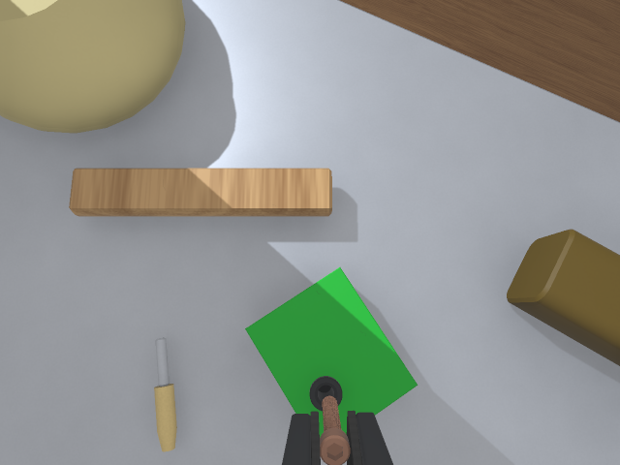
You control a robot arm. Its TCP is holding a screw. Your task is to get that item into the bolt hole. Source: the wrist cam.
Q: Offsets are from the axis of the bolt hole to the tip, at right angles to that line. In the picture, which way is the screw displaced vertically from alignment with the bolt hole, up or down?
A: Down
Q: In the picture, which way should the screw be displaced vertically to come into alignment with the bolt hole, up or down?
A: Up
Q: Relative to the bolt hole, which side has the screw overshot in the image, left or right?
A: Right
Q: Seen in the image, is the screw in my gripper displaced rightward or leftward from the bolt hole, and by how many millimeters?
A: Rightward, 0.8 mm
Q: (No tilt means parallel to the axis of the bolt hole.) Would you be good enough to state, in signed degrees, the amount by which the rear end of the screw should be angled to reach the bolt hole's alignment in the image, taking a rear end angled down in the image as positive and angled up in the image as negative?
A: -9°
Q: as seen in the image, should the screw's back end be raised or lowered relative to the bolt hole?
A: it should be raised.
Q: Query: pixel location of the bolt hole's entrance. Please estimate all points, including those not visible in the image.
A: x=326, y=394
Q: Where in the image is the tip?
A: x=329, y=403
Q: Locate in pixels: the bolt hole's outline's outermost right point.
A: x=334, y=394
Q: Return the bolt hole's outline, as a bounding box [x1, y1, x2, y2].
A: [317, 385, 334, 403]
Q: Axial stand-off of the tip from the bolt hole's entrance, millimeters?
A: Can't tell exactly when looking along the axis: roughly 5 to 22 mm. A side view would help.
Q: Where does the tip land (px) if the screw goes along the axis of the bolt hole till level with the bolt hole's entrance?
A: x=328, y=397
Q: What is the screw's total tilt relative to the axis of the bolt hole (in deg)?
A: 10°
